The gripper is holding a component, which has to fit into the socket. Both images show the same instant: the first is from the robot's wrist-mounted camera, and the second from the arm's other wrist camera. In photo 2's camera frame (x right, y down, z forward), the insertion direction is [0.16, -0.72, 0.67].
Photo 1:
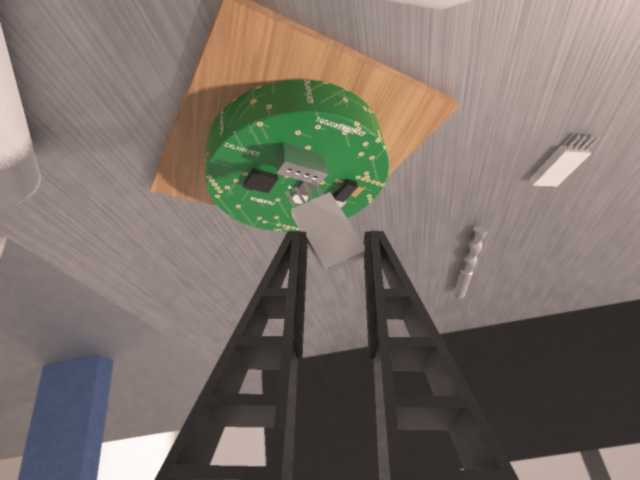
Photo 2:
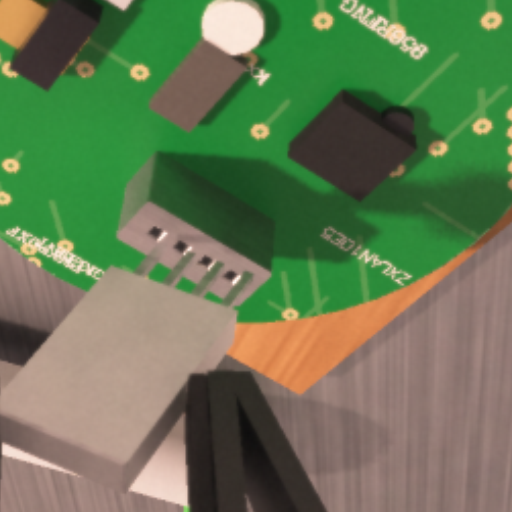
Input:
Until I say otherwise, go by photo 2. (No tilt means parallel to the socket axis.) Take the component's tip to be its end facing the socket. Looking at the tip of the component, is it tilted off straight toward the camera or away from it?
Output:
Away

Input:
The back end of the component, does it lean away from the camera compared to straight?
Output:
No

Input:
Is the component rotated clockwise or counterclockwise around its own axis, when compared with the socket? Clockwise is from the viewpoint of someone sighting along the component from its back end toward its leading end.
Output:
counterclockwise

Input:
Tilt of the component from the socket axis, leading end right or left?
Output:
right

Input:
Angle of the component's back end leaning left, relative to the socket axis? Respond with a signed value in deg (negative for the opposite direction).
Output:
21

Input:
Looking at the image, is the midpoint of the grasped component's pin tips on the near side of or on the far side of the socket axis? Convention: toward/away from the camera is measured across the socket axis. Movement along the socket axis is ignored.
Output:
near side

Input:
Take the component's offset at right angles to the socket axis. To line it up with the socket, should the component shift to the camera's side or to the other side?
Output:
the other side

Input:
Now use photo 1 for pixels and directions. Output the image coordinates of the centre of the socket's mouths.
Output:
[302, 173]

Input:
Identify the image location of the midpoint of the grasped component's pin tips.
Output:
[300, 186]

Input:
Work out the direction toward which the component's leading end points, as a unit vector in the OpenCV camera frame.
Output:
[-0.46, -0.78, 0.42]

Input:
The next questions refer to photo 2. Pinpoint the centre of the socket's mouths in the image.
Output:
[194, 255]

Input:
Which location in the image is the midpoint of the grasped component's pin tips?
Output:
[205, 260]

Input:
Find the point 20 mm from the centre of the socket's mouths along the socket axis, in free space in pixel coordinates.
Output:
[177, 382]

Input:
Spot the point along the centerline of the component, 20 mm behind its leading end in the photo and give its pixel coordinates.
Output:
[122, 366]

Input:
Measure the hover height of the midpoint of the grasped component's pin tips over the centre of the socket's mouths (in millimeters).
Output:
3.5

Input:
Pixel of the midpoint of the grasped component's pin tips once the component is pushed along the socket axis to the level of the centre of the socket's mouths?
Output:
[208, 240]

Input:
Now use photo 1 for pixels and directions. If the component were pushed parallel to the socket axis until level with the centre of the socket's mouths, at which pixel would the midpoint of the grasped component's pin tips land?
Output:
[299, 178]
